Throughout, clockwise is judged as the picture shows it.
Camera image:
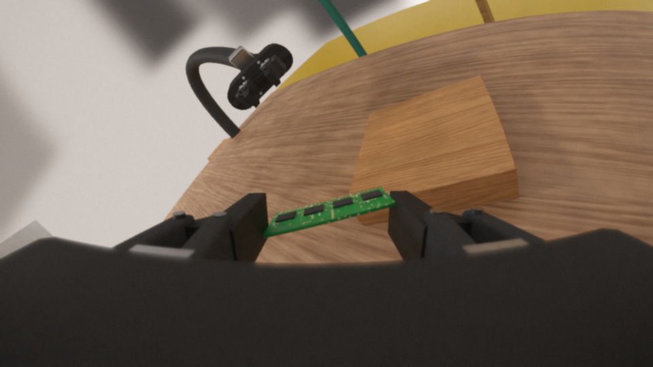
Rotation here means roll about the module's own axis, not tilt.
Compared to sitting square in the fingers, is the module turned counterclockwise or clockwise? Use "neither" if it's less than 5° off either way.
counterclockwise
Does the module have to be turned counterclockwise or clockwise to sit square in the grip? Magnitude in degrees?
clockwise, 14°
